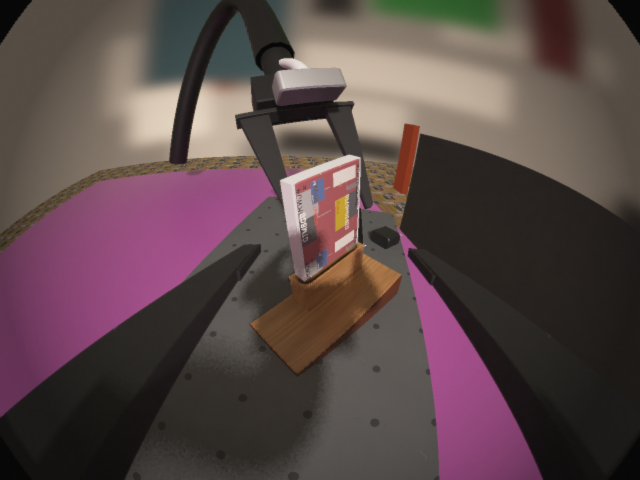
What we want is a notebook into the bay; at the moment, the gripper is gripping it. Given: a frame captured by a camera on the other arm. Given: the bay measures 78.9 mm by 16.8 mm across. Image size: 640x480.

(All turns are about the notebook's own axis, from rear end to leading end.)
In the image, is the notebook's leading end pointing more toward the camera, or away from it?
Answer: away
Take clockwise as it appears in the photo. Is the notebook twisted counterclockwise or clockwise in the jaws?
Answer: counterclockwise
